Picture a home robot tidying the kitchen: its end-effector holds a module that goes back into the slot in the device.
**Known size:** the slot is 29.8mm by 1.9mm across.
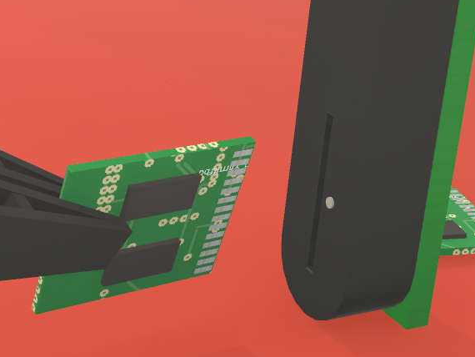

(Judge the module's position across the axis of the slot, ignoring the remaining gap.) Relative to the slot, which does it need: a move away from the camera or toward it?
toward
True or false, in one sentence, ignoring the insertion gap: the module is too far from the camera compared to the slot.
True, it is too far from the camera.
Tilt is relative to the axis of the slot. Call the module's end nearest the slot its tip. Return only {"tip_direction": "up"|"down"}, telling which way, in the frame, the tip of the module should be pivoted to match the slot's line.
{"tip_direction": "down"}
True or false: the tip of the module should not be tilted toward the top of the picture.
True
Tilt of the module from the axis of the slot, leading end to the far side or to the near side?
Far side
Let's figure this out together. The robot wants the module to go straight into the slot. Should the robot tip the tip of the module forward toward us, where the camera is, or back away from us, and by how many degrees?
Forward toward us, 6 degrees.
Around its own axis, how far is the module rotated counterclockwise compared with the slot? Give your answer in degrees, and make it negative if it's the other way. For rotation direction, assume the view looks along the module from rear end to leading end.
-17
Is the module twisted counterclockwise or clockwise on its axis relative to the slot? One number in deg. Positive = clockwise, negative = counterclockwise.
17
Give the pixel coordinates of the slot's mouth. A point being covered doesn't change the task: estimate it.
(318,193)
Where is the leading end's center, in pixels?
(231,206)
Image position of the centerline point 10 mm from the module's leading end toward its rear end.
(181,216)
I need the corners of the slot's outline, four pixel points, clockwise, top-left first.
(326,112), (332,116), (311,271), (305,266)
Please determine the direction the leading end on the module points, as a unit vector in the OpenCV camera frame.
[0.75, -0.14, 0.65]
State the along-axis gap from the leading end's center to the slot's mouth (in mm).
17
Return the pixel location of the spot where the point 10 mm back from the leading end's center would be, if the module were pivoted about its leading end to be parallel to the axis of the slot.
(177,213)
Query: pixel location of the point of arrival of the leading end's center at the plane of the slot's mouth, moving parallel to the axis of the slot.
(314,195)
